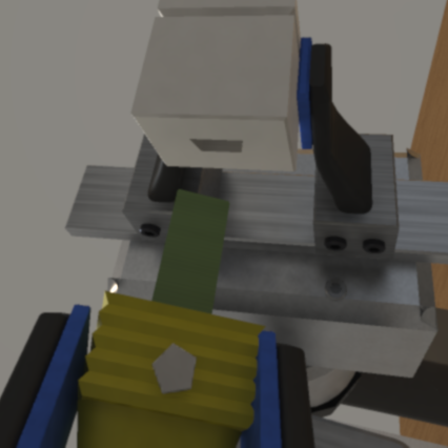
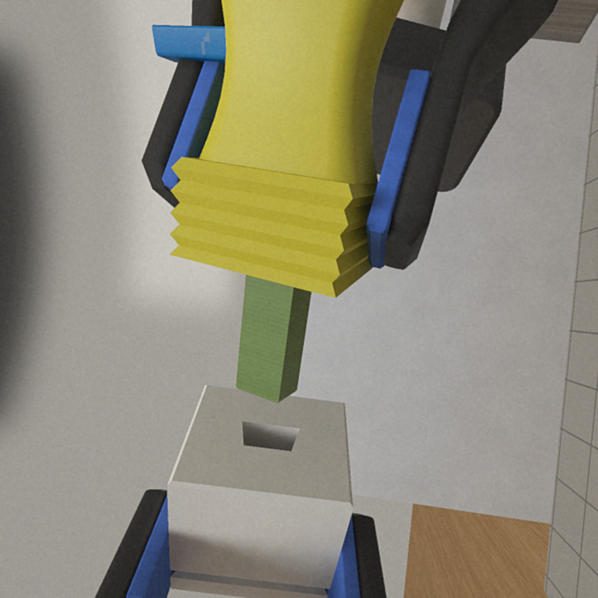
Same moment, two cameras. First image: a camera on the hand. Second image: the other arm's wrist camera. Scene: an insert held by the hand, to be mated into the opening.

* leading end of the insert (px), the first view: (201, 200)
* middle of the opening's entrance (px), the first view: (218, 145)
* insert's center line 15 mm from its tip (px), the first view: (179, 310)
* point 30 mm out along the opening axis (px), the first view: (185, 376)
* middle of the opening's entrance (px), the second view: (269, 436)
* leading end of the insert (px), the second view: (263, 389)
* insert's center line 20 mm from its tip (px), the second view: (282, 231)
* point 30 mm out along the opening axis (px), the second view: (296, 223)
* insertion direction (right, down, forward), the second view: [-0.13, 0.88, 0.47]
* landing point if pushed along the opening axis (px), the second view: (258, 437)
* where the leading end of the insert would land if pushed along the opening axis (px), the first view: (210, 146)
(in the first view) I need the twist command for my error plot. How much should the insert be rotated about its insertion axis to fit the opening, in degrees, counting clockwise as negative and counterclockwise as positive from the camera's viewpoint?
21.9°
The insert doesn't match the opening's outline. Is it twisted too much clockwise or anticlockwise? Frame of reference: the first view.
clockwise
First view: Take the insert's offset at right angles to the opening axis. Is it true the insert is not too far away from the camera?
No
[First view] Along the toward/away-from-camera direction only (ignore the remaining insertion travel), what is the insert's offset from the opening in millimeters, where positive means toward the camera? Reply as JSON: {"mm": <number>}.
{"mm": -0.8}
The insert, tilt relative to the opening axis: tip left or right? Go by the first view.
right
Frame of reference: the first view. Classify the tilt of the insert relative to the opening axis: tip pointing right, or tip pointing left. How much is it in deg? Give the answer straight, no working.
2.2 degrees right
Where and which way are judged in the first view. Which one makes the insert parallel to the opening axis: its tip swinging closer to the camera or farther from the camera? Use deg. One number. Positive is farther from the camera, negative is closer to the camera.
-8.1
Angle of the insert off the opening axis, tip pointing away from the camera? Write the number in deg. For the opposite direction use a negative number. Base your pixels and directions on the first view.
8.1
